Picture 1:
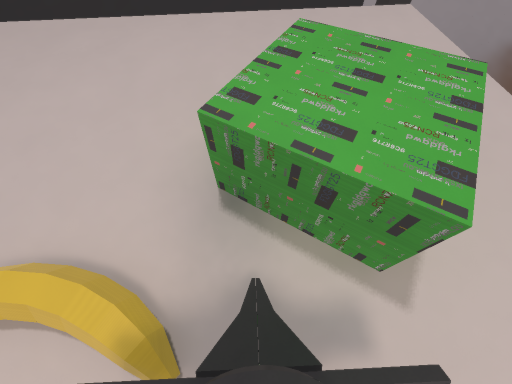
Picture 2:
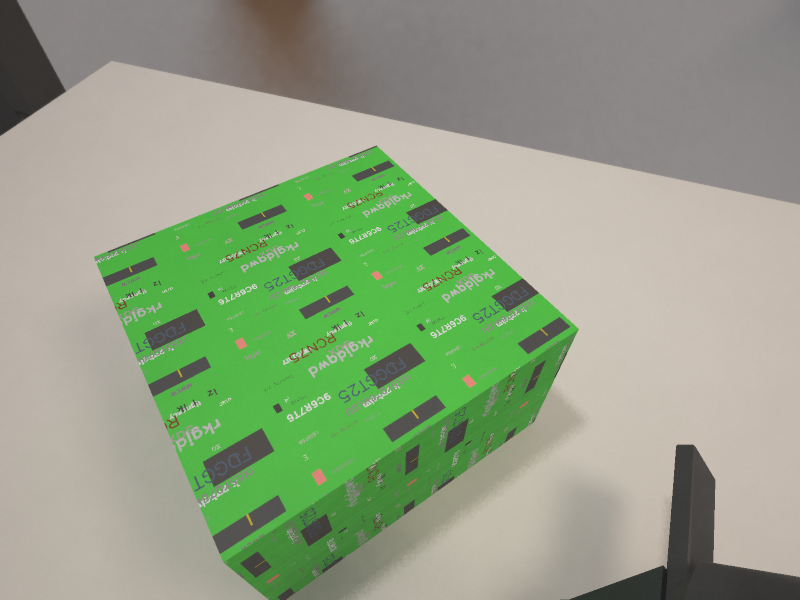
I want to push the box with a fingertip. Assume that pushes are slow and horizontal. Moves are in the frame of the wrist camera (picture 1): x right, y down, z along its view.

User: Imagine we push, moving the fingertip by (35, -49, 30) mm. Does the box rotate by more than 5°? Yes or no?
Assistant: No

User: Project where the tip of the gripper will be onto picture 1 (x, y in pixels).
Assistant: (303, 200)

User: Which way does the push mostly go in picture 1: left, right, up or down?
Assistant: up
